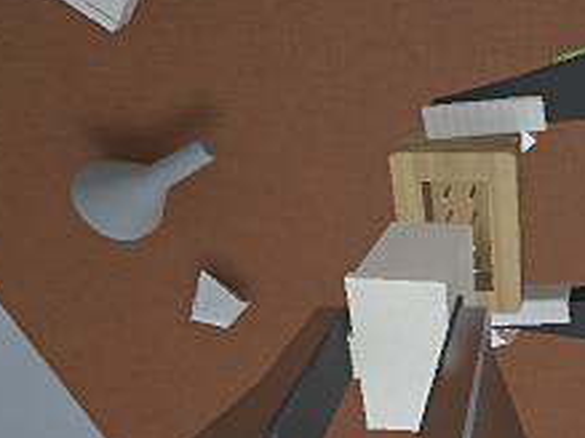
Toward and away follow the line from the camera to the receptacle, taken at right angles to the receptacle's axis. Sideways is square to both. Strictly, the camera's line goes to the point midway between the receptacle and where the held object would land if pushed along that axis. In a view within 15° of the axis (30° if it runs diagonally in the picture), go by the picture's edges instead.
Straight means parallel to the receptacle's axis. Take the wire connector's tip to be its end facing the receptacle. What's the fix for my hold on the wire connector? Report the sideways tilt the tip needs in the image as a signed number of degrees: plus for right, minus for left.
-3°
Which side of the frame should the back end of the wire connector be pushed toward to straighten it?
Right
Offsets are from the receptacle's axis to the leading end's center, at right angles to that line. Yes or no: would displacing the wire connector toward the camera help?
No
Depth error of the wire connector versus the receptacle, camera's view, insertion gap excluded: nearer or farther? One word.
nearer
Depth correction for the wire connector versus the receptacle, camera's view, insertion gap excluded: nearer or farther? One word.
farther
